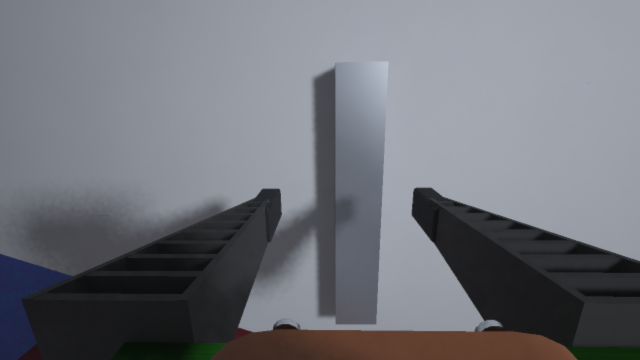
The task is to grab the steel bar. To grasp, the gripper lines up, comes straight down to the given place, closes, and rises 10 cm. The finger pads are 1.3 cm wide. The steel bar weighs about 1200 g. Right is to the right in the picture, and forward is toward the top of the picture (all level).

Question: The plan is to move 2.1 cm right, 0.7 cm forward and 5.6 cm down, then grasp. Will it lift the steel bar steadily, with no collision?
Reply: No

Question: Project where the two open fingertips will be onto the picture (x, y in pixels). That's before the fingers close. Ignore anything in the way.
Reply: [321, 166] and [418, 165]

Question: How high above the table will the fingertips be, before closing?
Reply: 1.8 cm
